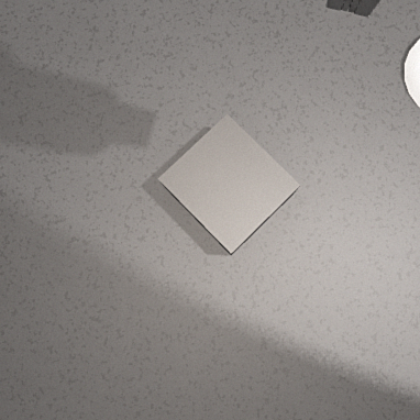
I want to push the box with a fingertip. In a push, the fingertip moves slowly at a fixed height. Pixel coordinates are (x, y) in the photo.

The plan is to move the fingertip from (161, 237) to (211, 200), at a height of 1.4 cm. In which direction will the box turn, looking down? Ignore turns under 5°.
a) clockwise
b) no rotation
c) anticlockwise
b
